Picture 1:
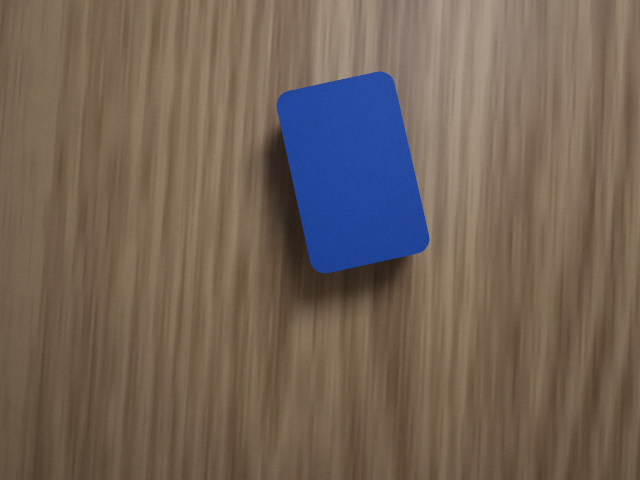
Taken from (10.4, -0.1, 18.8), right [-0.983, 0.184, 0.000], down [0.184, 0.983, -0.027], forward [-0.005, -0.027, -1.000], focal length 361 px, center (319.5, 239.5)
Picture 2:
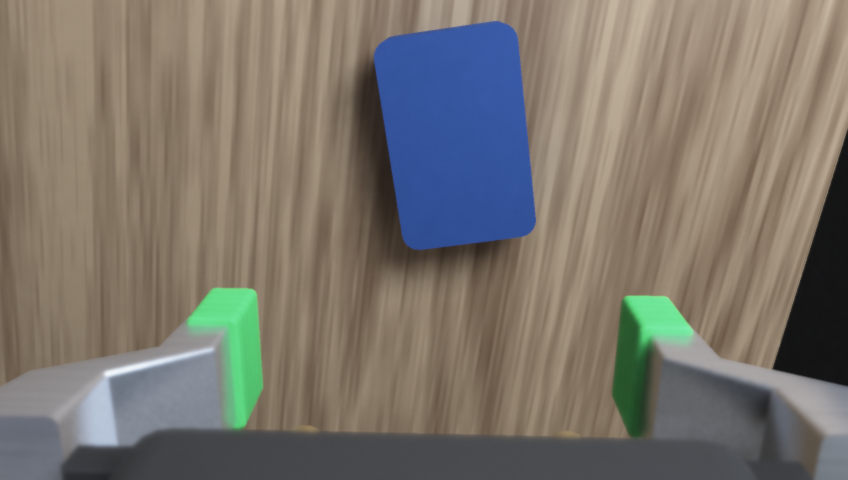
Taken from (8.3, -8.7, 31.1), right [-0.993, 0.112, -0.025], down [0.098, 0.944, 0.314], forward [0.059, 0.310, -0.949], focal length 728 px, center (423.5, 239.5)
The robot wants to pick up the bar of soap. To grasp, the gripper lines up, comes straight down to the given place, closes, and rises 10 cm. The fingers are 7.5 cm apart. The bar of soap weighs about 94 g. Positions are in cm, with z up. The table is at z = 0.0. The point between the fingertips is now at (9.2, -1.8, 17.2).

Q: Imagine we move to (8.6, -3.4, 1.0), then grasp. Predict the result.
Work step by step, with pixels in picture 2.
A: Open fingertips: (358, 131) and (539, 133)
Their height above the table: 1.0 cm
Way in: clear.
The fingers overlap it by 1.5 cm from their tips.
Width at the pads: 5.7 cm
Once gripped, the pads press on it about 5° from head-on.
Weight: about 94 g
Center of mass: (457, 136), 0.1 cm horizontally from the middle of where it's gripped
The pads can hold that.
Answer: It's held firmly, and lifts cleanly.
